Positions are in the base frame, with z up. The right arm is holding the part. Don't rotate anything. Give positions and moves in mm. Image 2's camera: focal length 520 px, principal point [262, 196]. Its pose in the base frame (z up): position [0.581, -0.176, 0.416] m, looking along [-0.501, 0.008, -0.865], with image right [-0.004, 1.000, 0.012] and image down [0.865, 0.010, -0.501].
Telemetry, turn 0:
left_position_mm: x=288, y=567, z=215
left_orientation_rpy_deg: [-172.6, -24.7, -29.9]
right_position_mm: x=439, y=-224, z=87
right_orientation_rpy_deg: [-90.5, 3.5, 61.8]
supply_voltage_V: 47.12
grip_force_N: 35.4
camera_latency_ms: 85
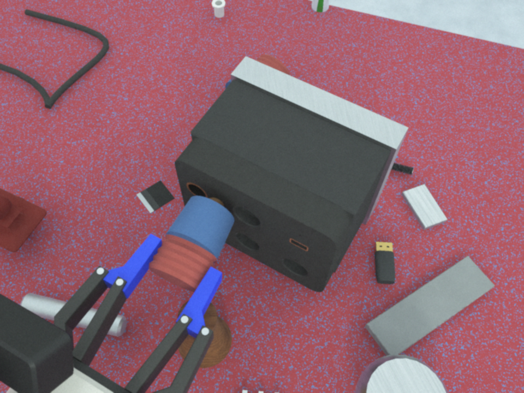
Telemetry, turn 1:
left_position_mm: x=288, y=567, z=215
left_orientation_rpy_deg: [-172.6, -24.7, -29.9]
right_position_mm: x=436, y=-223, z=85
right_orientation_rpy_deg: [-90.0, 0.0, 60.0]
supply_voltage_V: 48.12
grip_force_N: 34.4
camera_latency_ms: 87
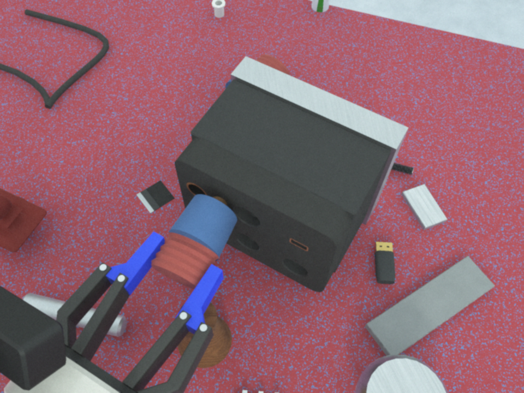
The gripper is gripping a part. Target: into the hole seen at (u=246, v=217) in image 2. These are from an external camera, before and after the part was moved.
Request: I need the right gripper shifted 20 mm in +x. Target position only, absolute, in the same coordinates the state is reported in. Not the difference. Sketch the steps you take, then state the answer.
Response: Now at x=436, y=-223, z=85
Move by x=20, y=0, z=0
x: 436 + 20 = 456
y: -223 + 0 = -223
z: 85 + 0 = 85
=> x=456, y=-223, z=85
